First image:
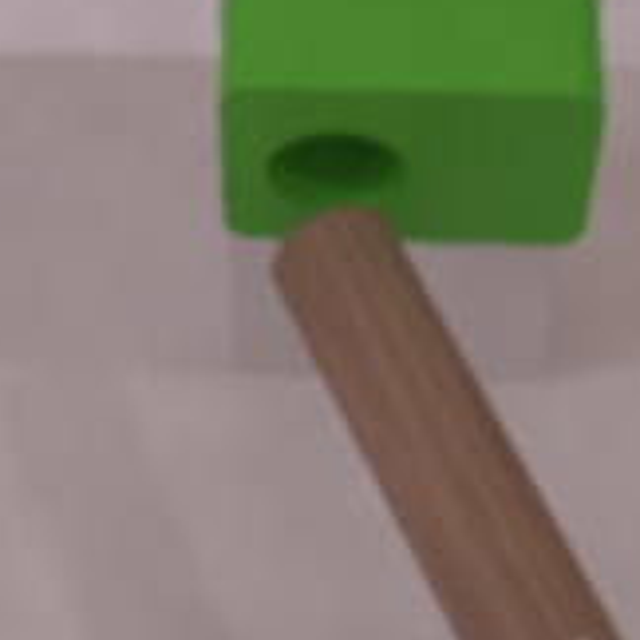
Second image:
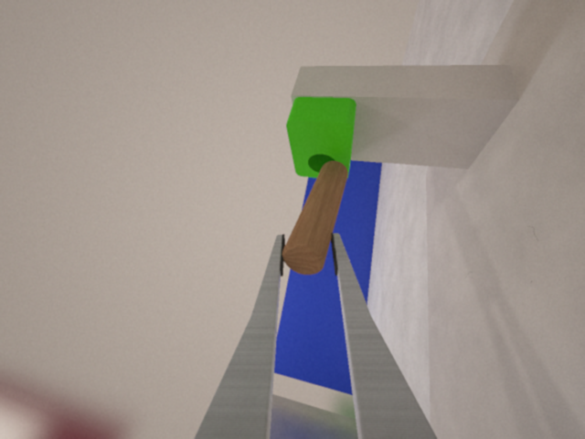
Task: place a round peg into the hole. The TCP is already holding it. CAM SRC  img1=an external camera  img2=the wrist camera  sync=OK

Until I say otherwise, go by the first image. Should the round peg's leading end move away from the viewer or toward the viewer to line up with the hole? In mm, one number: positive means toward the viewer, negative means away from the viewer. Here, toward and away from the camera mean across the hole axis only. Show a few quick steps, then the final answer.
The first image: tip at (325, 241), hole at (336, 173)
The second image: tip at (334, 172), hole at (322, 164)
Let g be the gap along the axis, d the offset away from the first image's camera, and s the offset to the right in the first image
s ≈ -2.0 mm
In the first image it looks 13.8 mm out along the axis: 0.84 g + 0.54 d = 13.8
In the second image it looks 13.5 mm across the axis (right is positive): 0.98 d - 0.18 s = 13.5
Solving: g = 7.8 mm, d = 13.4 mm
Answer: 13.4
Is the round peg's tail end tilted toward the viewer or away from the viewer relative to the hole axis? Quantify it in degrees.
2° toward
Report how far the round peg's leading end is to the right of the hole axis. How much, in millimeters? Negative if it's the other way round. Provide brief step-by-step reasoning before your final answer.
Tip at (325, 241), hole at (336, 173)
Gap along the axis ≈ 7.9 mm
Pushed straight in, it lands at (325, 207)
Its miss has a component of 9.7 px to the left
Scale that way ≈ 4.87 px/mm
Offset = 9.7 / 4.87 = 2.0 mm
Answer: -2.0
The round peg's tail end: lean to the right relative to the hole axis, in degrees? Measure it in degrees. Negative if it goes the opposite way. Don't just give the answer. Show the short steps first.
Tip at (325, 241)
50 mm back along its center line: (433, 443)
If it were straight, that would be at (320, 468)
The difference has a component of 112.7 px to the right
At about 5.21 px/mm, that's 112.7 / 5.21 = 21.6 mm
Its tail end leans asin(21.6 / 50) = 26° that way, so its tip points to the left
Answer: 26
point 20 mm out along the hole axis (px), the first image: (334, 259)
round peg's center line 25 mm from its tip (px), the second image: (329, 185)
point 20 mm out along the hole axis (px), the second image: (318, 180)
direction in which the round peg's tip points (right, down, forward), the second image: [0.29, -0.58, 0.76]
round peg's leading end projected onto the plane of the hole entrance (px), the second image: (335, 166)
